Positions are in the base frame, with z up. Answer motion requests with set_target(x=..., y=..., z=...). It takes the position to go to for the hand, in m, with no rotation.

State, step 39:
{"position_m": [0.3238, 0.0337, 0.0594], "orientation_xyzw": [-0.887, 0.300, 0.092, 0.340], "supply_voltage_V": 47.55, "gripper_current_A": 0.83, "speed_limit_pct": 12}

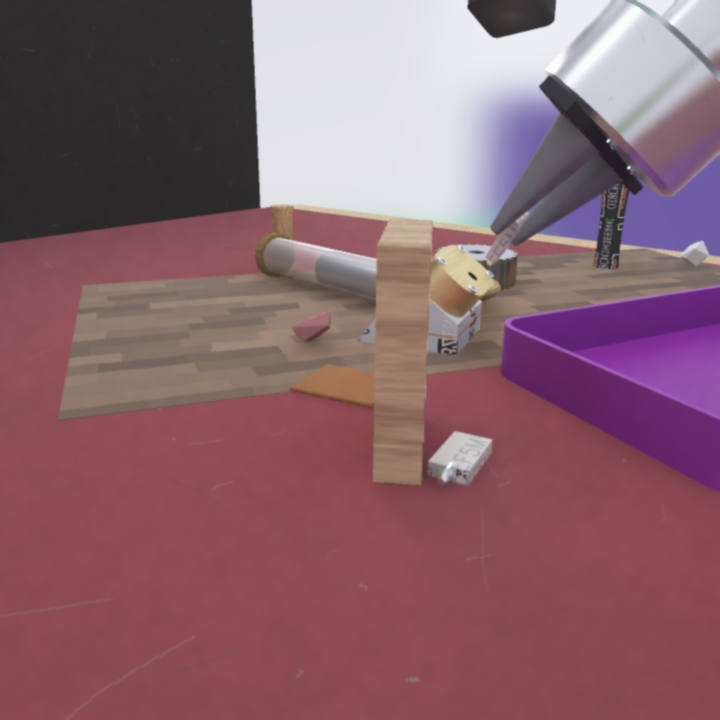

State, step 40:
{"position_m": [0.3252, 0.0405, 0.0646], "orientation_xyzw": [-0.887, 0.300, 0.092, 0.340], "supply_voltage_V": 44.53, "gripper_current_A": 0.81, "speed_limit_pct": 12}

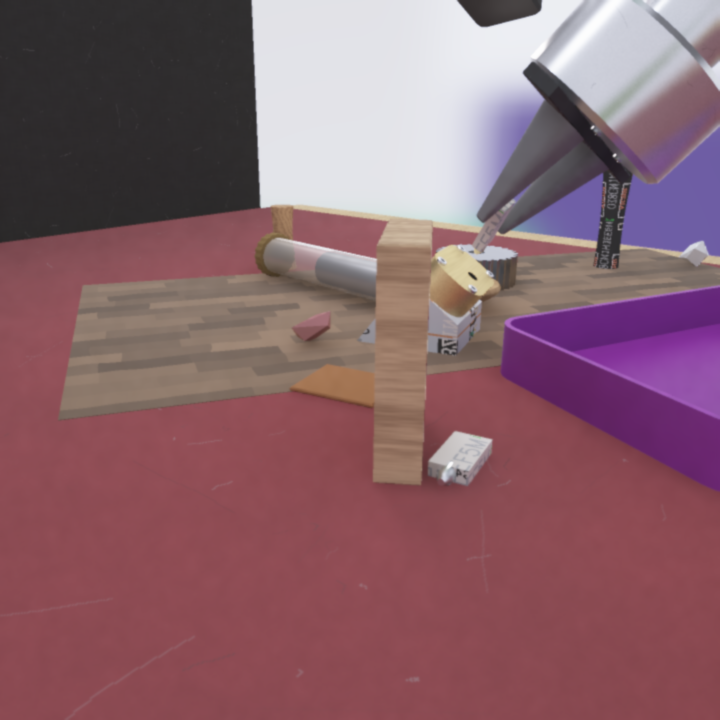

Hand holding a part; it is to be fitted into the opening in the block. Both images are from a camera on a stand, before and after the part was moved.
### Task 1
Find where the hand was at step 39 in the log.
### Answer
[0.3238, 0.0337, 0.0594]

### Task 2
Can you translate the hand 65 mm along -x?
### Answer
set_target(x=0.2602, y=0.0405, z=0.0646)
